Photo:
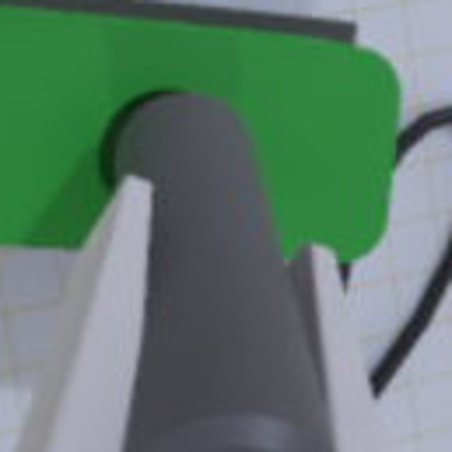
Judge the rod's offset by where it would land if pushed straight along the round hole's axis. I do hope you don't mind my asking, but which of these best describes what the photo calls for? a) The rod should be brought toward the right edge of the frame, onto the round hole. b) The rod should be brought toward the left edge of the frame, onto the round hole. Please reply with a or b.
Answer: b

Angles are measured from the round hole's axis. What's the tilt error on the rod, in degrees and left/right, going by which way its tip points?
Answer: 9° right

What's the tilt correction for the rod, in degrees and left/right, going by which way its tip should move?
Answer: 9° left

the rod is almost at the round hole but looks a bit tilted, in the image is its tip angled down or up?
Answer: its tip is angled up.

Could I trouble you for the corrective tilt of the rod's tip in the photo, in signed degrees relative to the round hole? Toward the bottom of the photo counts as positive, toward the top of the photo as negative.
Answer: +16°

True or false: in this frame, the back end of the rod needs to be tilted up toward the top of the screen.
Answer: True

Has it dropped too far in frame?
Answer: No

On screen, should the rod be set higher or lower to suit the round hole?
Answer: lower

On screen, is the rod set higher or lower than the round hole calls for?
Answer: higher
